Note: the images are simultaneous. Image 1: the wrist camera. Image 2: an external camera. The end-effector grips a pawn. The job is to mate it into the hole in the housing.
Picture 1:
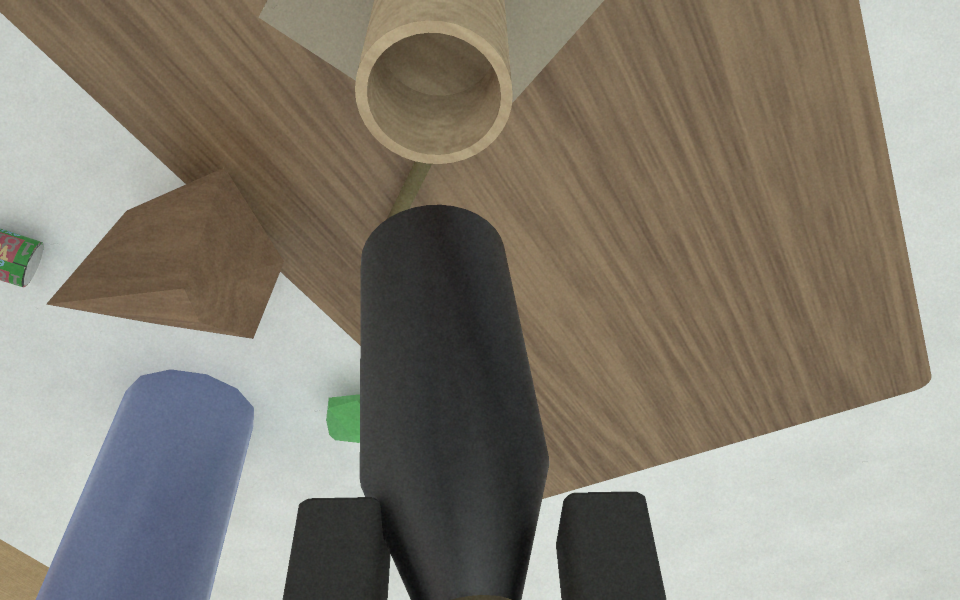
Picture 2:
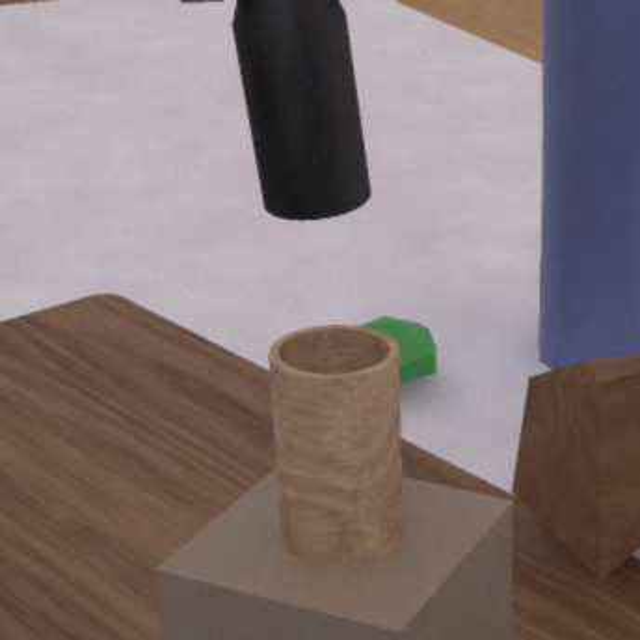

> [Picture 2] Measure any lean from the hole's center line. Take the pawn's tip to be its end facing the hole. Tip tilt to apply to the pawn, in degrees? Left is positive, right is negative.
+6°
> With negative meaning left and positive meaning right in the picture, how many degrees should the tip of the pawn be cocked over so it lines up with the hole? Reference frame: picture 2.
-6°
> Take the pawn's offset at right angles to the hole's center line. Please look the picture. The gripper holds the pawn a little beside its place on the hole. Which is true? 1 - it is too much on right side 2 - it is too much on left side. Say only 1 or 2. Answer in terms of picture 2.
2
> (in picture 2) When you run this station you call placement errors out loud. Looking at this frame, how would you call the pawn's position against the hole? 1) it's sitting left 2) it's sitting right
1
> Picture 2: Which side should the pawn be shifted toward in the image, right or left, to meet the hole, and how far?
Right, 2 mm
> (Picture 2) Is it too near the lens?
No
